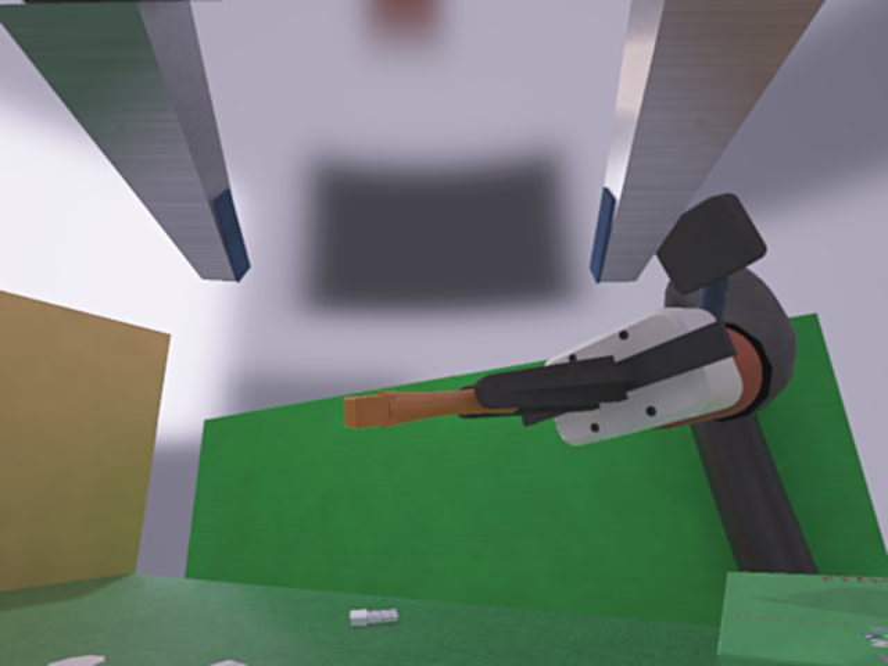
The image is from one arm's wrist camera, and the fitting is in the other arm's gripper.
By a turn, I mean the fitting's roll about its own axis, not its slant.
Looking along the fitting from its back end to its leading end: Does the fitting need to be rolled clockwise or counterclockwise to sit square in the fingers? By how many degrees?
15.7° clockwise
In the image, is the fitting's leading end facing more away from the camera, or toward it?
toward
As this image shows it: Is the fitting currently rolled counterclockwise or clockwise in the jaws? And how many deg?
15.7° clockwise
